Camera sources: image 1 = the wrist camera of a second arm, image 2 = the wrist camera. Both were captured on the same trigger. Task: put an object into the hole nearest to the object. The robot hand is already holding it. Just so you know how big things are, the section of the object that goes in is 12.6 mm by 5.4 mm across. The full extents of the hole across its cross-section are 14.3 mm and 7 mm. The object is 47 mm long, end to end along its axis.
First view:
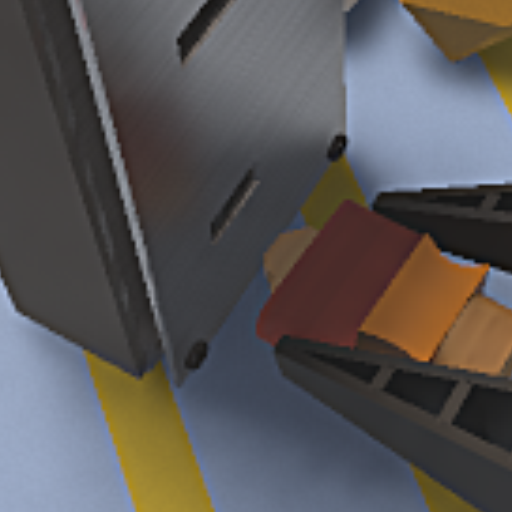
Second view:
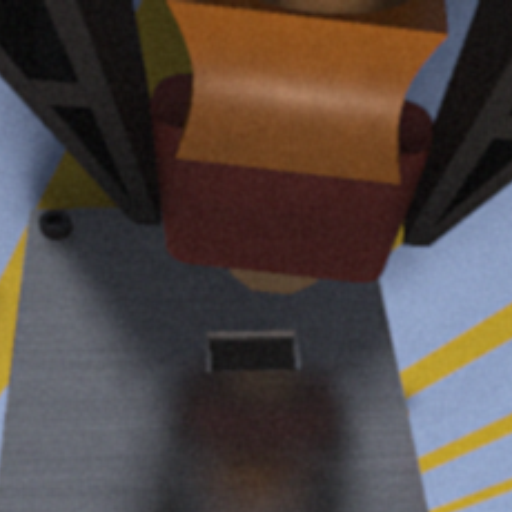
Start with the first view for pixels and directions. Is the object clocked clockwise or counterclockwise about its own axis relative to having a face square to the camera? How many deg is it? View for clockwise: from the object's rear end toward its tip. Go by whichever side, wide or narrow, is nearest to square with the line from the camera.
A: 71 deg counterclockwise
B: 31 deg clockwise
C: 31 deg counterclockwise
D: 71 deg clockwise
B

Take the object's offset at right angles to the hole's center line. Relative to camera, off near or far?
Far

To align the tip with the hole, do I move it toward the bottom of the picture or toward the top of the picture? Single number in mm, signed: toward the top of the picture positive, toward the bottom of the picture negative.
4.3

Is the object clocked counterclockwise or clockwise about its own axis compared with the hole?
clockwise

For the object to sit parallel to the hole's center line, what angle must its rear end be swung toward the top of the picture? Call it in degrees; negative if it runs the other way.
1

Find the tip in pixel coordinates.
(271, 248)

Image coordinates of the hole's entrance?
(235, 202)

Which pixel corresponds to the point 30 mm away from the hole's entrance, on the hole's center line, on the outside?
(381, 277)

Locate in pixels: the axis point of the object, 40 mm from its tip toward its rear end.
(467, 355)

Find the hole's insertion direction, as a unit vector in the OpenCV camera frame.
[-0.87, -0.42, 0.25]

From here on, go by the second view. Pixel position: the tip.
(271, 286)

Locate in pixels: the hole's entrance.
(252, 350)

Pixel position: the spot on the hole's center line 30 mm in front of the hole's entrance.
(266, 168)

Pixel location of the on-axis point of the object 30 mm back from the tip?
(301, 46)

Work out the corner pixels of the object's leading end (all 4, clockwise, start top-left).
(253, 278), (290, 282), (290, 294), (252, 290)

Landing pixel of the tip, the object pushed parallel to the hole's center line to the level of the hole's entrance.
(267, 329)

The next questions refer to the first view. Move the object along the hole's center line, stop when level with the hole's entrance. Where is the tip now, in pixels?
(228, 226)

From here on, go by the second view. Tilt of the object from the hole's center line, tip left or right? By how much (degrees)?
left, 1 deg
